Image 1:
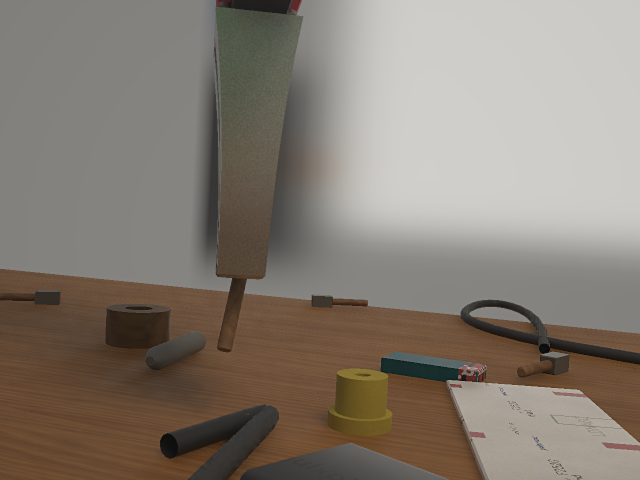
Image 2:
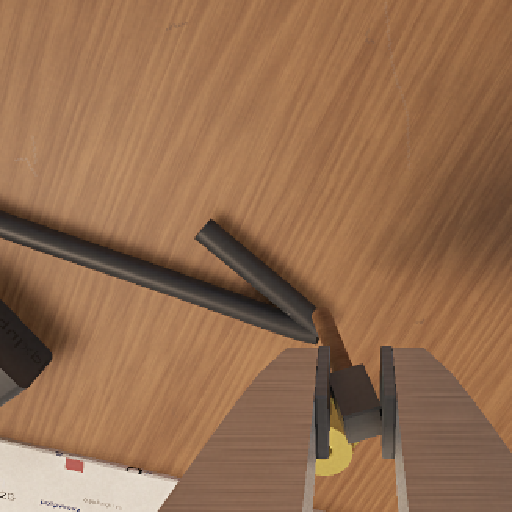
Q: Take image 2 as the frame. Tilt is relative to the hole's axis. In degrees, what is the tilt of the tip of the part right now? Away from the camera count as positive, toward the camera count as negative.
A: -7°

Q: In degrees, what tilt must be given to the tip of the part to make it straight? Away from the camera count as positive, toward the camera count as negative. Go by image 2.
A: +7°

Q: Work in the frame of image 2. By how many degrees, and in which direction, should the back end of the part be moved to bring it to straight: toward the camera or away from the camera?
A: 7°, toward the camera

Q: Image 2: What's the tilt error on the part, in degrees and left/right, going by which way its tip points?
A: 20° left

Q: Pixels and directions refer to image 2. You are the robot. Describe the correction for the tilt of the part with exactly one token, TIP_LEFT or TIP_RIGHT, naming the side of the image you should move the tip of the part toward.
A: TIP_RIGHT

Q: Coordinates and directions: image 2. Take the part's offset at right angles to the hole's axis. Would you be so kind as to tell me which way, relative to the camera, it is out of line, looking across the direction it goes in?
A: Toward the camera
